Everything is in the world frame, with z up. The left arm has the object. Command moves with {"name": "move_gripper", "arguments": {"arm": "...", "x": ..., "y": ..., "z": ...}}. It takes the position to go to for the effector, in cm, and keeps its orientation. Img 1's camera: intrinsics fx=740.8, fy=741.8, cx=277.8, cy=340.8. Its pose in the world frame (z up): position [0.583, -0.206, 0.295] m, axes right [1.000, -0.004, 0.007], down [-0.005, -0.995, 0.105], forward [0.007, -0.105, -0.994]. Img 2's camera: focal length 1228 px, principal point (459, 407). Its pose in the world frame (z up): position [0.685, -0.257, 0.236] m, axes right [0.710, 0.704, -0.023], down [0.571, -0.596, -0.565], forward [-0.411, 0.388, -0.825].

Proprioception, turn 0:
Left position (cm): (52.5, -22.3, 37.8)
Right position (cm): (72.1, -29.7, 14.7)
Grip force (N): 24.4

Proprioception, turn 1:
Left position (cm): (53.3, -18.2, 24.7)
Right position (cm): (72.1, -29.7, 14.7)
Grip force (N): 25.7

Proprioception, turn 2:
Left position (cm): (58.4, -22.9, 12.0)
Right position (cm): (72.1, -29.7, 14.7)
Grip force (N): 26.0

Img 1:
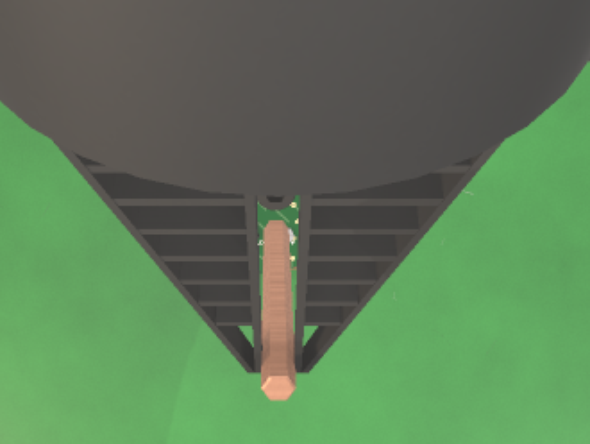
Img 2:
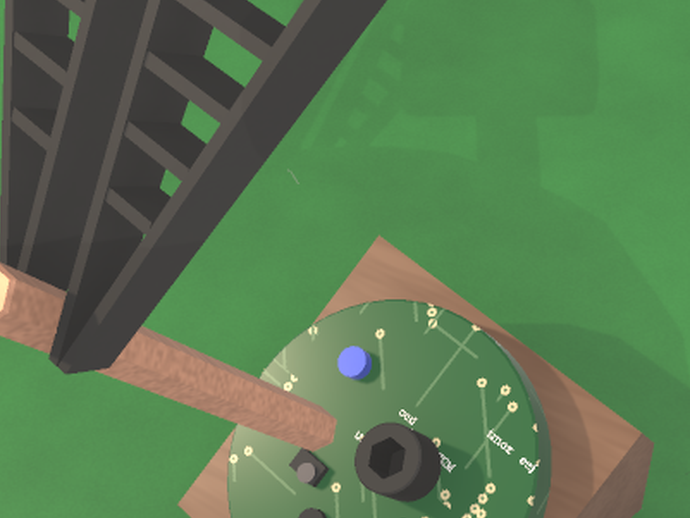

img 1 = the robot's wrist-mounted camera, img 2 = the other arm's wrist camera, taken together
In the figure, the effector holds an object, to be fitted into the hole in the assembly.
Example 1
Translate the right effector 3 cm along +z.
{"name": "move_gripper", "arguments": {"arm": "right", "x": 72.1, "y": -29.7, "z": 17.7}}
